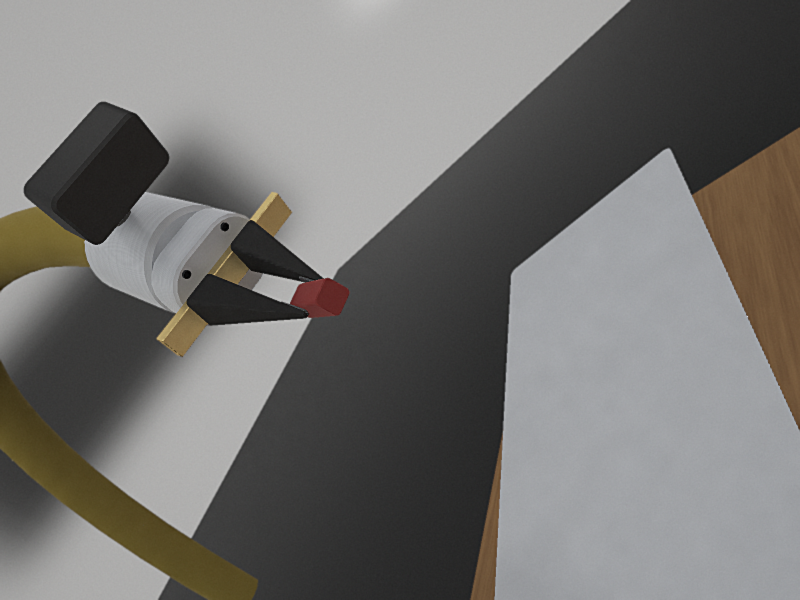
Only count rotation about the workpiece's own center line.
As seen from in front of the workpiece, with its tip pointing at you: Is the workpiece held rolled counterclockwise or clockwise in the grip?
counterclockwise
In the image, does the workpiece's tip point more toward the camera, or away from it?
toward
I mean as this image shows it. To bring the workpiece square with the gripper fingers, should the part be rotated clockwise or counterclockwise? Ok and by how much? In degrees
10° clockwise
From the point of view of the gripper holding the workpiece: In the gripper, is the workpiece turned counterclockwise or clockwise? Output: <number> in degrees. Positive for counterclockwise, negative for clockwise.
-10
